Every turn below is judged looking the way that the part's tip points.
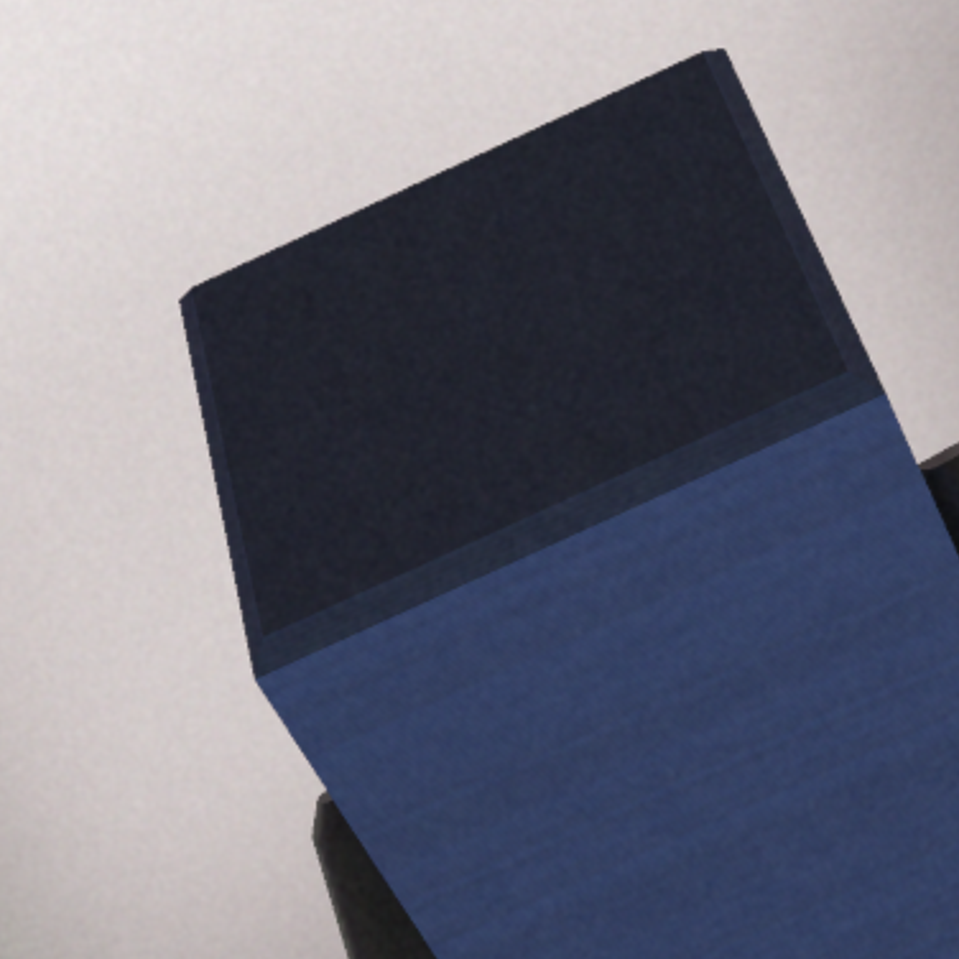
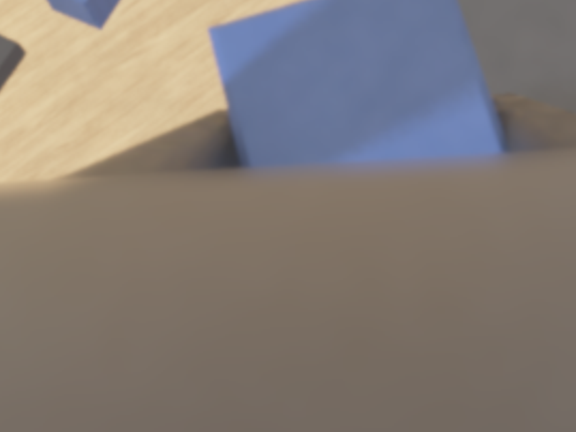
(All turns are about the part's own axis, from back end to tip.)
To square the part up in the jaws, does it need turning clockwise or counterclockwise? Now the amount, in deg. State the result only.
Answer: clockwise, 13°
